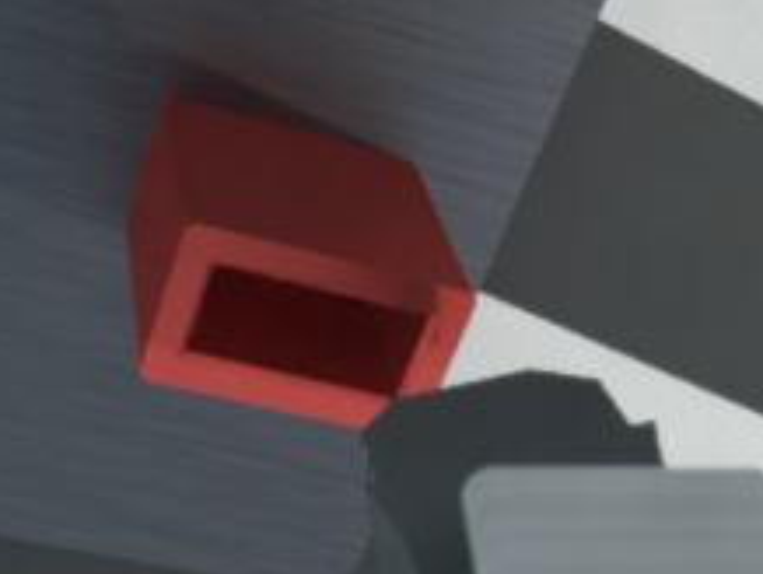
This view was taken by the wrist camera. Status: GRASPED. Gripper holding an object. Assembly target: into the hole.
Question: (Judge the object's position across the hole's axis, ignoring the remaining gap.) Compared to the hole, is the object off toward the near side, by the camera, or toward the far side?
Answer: Toward the far side, 7.0 mm.
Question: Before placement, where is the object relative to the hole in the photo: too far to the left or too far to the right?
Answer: It's too far to the right.
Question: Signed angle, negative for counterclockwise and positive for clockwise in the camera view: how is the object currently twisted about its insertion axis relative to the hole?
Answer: -28°
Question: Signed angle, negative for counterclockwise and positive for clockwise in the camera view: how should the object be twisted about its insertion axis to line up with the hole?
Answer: 28°
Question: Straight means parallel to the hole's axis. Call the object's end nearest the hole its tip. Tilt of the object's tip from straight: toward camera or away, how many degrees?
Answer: Away, 6°
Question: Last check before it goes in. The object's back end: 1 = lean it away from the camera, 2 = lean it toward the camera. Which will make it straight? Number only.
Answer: 1
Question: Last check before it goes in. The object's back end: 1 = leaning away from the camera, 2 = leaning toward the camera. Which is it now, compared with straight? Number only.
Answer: 2
